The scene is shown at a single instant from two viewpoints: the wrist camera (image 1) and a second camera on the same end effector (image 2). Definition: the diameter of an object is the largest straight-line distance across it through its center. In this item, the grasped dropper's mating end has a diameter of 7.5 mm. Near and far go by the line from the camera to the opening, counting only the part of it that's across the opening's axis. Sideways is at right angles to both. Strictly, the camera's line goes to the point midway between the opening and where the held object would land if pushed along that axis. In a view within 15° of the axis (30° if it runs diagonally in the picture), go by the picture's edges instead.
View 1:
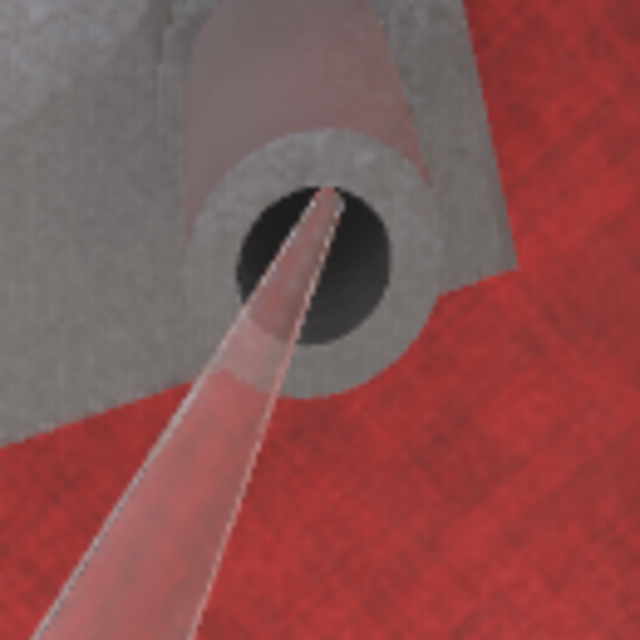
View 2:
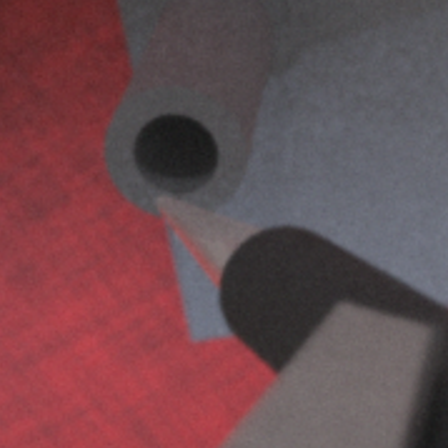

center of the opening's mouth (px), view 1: (313, 267)
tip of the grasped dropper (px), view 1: (328, 201)
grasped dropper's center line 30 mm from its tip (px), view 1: (179, 509)
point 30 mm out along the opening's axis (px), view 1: (337, 433)
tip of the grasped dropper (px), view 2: (163, 203)
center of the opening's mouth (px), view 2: (176, 154)
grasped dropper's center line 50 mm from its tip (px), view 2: (284, 290)
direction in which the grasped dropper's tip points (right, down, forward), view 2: [-0.43, -0.21, 0.88]
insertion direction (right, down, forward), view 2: [-0.14, -0.41, 0.90]
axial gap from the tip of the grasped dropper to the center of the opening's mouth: 3.5 mm
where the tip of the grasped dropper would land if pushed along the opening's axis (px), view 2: (167, 192)
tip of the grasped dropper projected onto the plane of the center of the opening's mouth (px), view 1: (326, 186)
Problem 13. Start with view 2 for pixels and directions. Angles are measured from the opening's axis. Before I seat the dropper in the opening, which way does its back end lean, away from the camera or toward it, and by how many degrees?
Toward the camera, by 16 degrees.
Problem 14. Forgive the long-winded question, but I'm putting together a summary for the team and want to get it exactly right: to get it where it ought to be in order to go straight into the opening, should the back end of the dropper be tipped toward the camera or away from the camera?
Away
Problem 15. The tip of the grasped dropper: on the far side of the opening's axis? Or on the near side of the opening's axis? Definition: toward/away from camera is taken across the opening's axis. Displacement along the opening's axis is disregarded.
far side
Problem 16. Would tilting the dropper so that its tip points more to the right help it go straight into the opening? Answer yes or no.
yes
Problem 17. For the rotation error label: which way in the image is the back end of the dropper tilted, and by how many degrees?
Right, 12°
